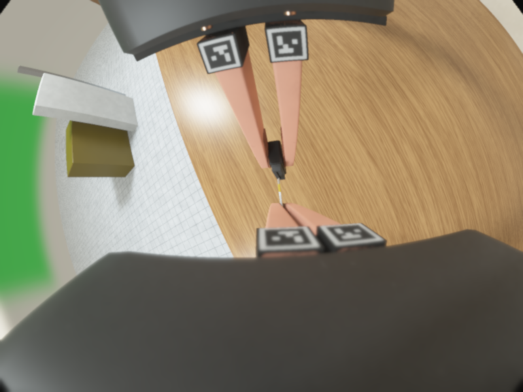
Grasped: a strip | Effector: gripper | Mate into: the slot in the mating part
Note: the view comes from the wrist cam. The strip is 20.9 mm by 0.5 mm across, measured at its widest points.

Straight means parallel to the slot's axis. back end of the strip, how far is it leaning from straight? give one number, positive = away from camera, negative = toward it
+13°
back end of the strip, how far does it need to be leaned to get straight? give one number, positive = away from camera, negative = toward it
-13°
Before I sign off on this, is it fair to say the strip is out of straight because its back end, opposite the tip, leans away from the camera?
Yes
